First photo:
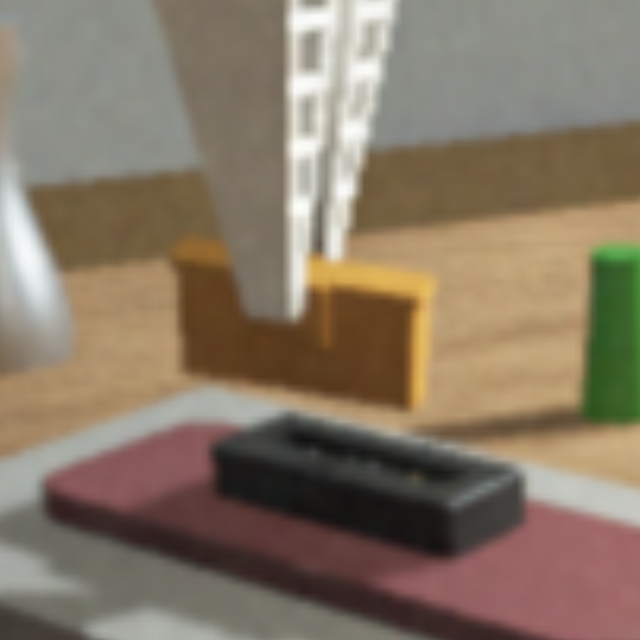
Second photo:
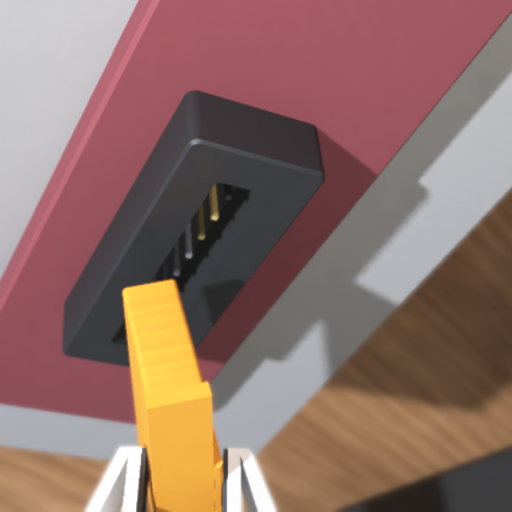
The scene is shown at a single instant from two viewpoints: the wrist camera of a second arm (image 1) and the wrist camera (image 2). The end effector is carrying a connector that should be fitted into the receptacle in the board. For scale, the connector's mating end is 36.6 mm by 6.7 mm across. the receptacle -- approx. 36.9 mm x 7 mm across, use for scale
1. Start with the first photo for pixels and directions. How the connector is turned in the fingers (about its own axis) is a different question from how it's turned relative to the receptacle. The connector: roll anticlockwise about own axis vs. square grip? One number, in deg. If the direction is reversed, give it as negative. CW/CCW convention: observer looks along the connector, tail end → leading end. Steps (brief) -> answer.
Across its leading end, its midline runs from (188, 364) to (420, 403)
Square in the fingers, that would run from (188, 363) to (419, 404)
So it's rolled about 1° anticlockwise
=> 1

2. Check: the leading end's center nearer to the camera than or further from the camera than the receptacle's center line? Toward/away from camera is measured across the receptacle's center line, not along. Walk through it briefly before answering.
The first photo: leading end at (302, 384), receptacle at (362, 454)
The second photo: leading end at (156, 376), receptacle at (183, 274)
Let g be the gap along the axis, d the offset away from the first photo's camera, and s the offset to the right in the first photo
s ≈ -8.1 mm
In the first photo it looks 11.1 mm out along the axis: 0.94 g + 0.34 d = 11.1
In the second photo it looks -4.2 mm across the axis (right is positive): -0.95 d - 0.33 s = -4.2
Solving: g = 9.2 mm, d = 7.2 mm
=> further

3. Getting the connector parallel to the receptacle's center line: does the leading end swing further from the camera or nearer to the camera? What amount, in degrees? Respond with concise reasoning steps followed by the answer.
If it were straight, the connector would be seen about 73° from end-on
It's seen about 61° from end-on
Its tail end leans 73 - 61 = 12° nearer to the camera, so its leading end points further from the camera
=> nearer, 12°

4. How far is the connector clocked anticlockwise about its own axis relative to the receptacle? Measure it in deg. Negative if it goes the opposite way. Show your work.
Across its leading end, its midline runs from (188, 364) to (420, 403)
Matched to the receptacle, that would run from (215, 344) to (395, 425)
So it's rolled about 24° anticlockwise
=> 24

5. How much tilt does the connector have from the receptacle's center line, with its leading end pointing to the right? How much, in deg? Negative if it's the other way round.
-4

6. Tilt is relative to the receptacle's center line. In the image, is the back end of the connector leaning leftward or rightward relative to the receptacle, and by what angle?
Rightward, 4°

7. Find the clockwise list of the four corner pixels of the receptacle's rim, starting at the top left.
(257, 438), (289, 426), (473, 471), (442, 485)

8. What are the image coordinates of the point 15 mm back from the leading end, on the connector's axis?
(301, 293)

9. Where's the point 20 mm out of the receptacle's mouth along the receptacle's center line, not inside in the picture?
(353, 324)

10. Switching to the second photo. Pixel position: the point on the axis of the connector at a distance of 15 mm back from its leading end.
(178, 469)

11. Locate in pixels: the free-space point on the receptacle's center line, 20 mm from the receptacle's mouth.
(189, 407)

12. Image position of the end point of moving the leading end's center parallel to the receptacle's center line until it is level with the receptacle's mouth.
(155, 319)

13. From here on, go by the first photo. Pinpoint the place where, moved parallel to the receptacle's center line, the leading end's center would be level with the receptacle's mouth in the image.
(307, 442)
